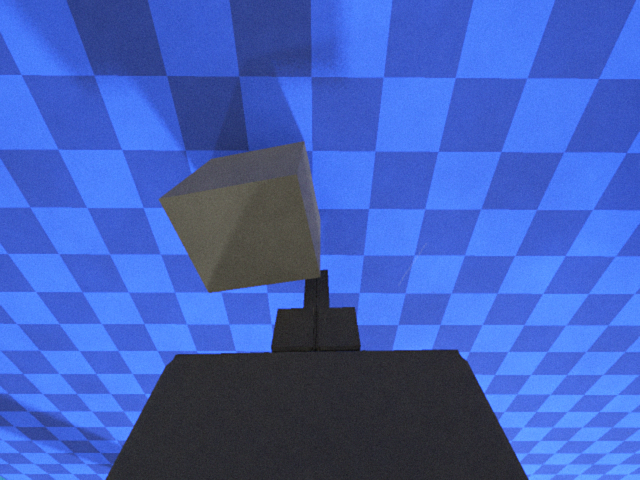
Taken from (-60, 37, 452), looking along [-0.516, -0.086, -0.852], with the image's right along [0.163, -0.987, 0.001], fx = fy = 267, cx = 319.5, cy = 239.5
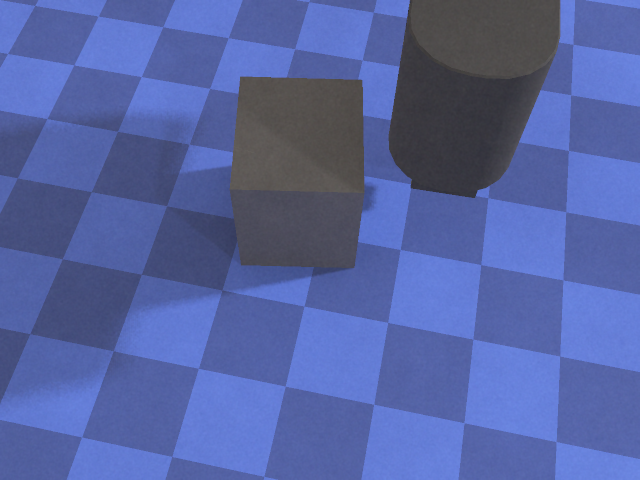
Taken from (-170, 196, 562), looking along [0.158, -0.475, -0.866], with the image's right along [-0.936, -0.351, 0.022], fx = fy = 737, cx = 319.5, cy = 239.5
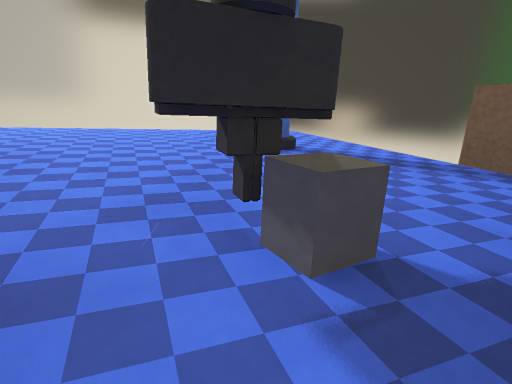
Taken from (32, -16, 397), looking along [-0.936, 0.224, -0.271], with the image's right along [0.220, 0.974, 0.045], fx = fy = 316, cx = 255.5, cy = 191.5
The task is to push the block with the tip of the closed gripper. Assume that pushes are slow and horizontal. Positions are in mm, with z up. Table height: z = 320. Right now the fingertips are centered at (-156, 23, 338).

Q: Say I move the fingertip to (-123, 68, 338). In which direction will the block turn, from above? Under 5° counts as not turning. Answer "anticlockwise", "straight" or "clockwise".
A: clockwise

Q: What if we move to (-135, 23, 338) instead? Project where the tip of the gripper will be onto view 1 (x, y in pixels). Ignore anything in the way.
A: (323, 250)

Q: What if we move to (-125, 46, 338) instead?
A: (280, 227)
